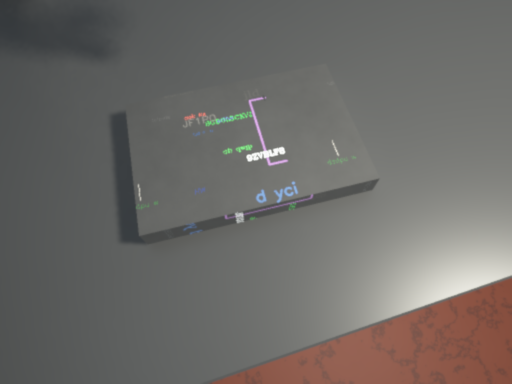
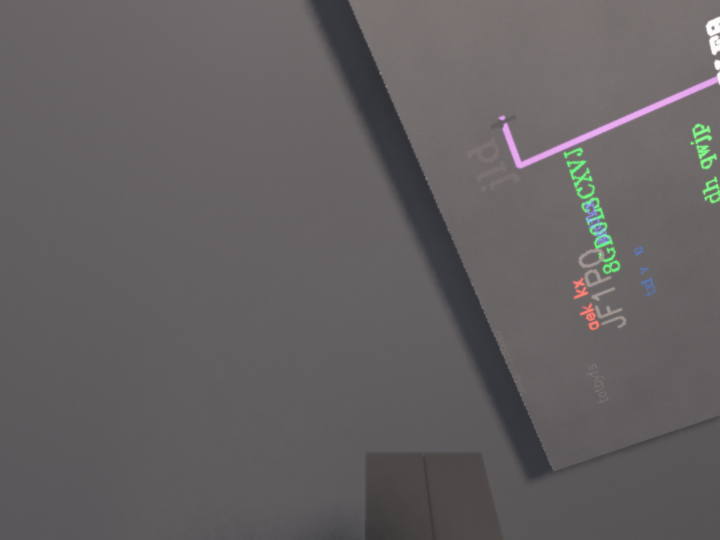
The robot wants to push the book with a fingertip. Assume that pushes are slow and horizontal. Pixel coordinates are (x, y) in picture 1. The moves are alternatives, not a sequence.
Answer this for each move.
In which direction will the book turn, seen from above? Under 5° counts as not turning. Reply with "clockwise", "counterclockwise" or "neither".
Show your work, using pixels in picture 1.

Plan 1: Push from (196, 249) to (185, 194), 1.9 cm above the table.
Center of mass: (244, 145)
Looking along the push, its line passes 6.6 cm left of the center of mass.
Pushing on the left turns it clockwise.
Answer: clockwise

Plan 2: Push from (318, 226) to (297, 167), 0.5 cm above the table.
Center of mass: (244, 145)
Looking along the push, its line passes 4.6 cm right of the center of mass.
Pushing on the right turns it counterclockwise.
Answer: counterclockwise

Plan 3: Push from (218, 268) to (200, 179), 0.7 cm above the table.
Center of mass: (244, 145)
Looking along the push, its line passes 5.0 cm left of the center of mass.
Pushing on the left turns it clockwise.
Answer: clockwise

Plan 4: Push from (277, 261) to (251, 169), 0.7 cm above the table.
Center of mass: (244, 145)
Looking along the push, its line passes 0.1 cm right of the center of mass.
That leaves almost no lever to turn it.
Answer: neither

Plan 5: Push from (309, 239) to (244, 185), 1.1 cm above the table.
Center of mass: (244, 145)
Looking along the push, its line passes 3.2 cm left of the center of mass.
Pushing on the left turns it clockwise.
Answer: clockwise
